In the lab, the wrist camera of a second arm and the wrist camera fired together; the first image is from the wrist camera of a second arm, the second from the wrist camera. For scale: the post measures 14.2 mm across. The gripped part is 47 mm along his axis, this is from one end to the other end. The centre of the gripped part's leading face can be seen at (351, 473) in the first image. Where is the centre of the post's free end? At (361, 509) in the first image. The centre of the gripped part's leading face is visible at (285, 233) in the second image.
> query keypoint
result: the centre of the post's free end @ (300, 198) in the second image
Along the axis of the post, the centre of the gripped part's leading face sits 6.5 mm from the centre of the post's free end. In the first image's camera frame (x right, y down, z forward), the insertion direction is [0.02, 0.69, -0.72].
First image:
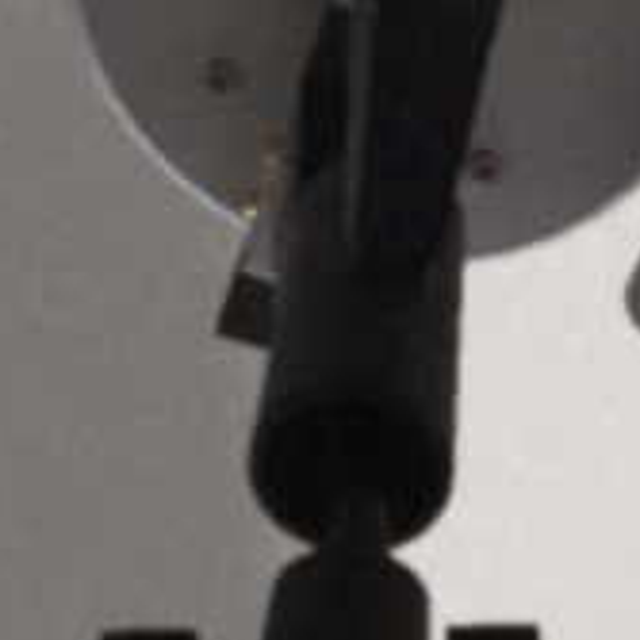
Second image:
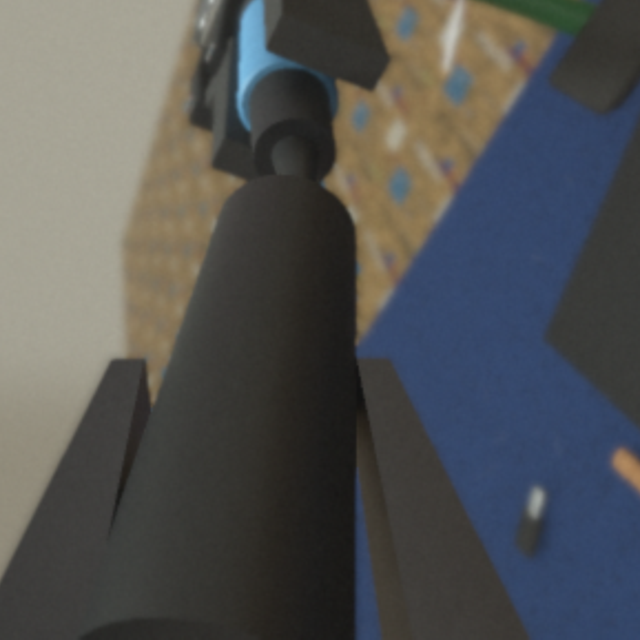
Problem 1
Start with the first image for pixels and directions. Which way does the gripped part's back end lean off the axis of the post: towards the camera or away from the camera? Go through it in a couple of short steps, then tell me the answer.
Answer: Leading end at (351, 473)
30 mm back along its center line: (371, 308)
If it were straight, that would be at (375, 268)
The difference has a component of 38.5 px away from the camera
At about 8.3 px/mm, that's 38.5 / 8.3 = 4.6 mm
Its back end leans asin(4.6 / 30) = 9° that way, so its leading end points towards the camera
Answer: away
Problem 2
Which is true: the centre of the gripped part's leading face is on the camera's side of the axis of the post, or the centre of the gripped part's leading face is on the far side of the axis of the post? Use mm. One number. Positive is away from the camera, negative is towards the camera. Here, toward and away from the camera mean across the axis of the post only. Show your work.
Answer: The first image: leading end at (351, 473), post at (361, 509)
The second image: leading end at (285, 233), post at (300, 198)
Let g be the gap along the axis, d the offset away from the first image's camera, and s the offset to the right in the first image
s ≈ -1.2 mm
In the first image it looks 2.9 mm out along the axis: 0.68 g - 0.73 d = 2.9
In the second image it looks -2.3 mm across the axis (right is positive): -0.94 d + 0.35 s = -2.3
Solving: g = 6.4 mm, d = 2.0 mm
Answer: 2.0
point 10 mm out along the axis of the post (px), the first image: (370, 431)
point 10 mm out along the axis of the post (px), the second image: (306, 247)
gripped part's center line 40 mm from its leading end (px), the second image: (228, 572)
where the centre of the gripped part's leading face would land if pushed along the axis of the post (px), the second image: (283, 203)
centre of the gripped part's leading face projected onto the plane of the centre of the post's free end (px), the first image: (345, 525)
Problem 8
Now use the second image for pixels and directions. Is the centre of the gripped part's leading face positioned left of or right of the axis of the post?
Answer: left
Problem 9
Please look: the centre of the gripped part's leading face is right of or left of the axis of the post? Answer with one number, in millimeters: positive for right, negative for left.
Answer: -2.3
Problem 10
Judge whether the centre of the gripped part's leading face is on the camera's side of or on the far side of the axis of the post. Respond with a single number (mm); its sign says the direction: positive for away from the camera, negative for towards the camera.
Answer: 0.5
